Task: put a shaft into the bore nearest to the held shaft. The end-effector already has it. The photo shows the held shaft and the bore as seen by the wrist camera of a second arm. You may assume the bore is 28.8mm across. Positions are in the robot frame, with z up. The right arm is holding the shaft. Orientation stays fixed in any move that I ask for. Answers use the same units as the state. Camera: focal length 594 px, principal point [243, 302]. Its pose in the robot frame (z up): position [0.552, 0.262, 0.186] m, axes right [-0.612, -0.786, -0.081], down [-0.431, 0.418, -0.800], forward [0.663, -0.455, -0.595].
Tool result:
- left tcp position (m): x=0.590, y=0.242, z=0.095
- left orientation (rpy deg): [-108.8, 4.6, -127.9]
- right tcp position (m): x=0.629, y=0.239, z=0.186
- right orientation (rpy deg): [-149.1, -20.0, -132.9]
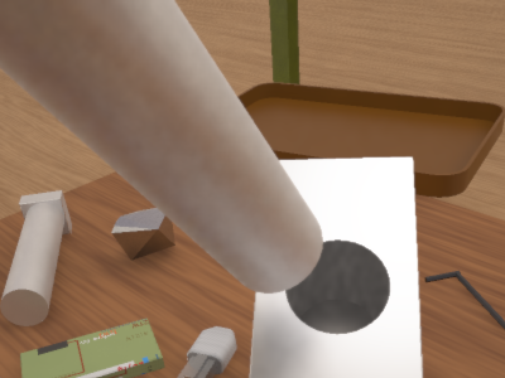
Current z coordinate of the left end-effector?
0.095 m
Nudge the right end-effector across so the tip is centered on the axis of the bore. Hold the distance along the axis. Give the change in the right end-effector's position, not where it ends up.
x=-0.009, y=-0.012, z=0.002
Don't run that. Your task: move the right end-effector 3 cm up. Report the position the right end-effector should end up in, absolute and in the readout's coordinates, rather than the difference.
x=0.629, y=0.239, z=0.216
